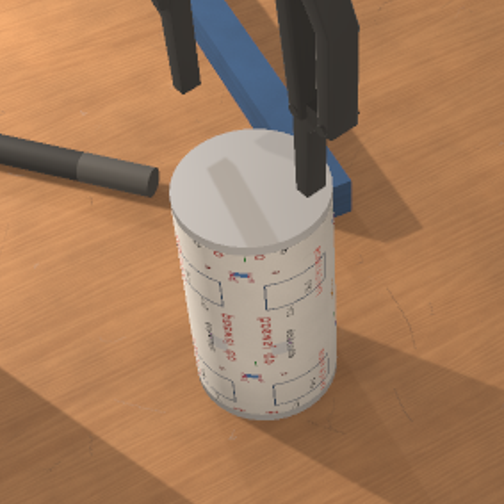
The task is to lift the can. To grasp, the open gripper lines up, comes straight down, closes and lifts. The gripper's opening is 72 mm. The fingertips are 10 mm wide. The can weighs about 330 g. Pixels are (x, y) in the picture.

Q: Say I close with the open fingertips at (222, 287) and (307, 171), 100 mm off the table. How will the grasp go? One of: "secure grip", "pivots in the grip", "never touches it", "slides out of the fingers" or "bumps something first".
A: secure grip
